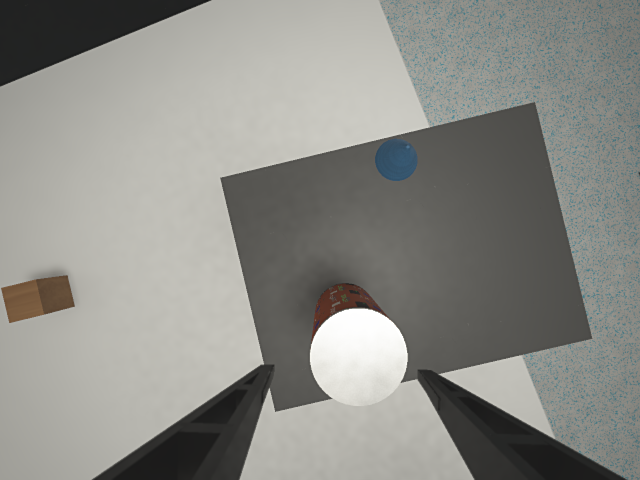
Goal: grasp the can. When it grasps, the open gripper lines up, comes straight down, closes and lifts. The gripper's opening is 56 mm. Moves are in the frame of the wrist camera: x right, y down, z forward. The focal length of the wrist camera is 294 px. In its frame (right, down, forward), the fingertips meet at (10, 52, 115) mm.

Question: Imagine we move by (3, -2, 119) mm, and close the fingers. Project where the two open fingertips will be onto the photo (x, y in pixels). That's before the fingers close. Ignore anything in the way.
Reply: (301, 301) and (371, 303)

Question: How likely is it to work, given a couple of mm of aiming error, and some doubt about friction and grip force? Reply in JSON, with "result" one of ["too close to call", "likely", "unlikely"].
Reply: {"result": "unlikely"}

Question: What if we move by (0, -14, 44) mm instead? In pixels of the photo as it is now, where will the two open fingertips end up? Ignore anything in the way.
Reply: (286, 308) and (390, 311)

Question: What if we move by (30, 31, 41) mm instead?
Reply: (342, 393) and (448, 396)
